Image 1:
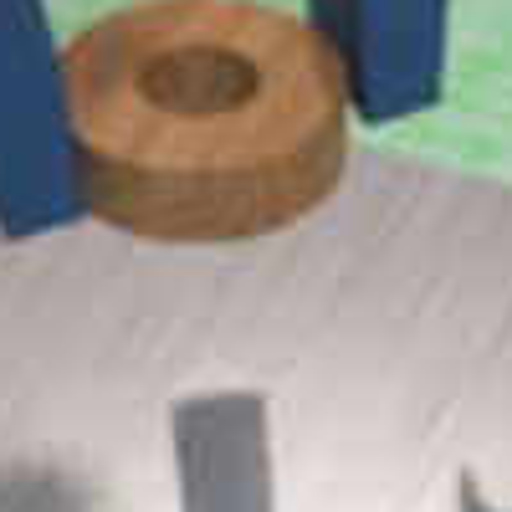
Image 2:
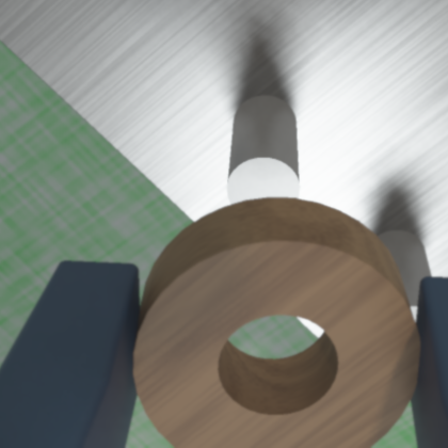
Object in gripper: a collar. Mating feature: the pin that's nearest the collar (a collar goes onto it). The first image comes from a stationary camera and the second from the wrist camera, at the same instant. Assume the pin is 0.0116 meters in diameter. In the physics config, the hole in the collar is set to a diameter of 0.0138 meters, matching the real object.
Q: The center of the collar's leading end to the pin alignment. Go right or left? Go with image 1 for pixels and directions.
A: left
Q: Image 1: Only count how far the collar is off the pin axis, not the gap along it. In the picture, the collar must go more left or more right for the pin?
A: More left
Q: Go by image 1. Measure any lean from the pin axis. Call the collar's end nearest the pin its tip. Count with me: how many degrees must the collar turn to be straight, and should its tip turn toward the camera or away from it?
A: 2.8 degrees, away from the camera.
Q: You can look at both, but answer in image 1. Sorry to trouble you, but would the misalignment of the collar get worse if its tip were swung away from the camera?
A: No
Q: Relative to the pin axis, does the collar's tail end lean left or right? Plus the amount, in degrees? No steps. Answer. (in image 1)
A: right, 2.1 deg
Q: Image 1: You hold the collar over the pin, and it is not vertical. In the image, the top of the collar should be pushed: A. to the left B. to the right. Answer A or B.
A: A
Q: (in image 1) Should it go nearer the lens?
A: Yes
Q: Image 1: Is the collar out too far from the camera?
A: Yes
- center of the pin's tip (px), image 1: (217, 394)
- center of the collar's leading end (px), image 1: (201, 155)
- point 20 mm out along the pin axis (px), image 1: (205, 267)
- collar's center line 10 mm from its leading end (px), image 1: (197, 80)
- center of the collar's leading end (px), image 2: (273, 312)
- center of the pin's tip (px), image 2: (263, 190)
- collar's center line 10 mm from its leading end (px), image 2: (278, 366)
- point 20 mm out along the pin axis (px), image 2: (261, 264)
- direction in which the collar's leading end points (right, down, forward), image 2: [-0.05, -0.33, 0.94]
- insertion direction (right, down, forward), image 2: [0.00, -0.37, 0.93]
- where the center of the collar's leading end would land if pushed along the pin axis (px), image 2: (274, 175)
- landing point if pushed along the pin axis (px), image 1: (221, 377)
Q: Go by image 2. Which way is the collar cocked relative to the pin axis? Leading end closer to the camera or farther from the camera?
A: farther
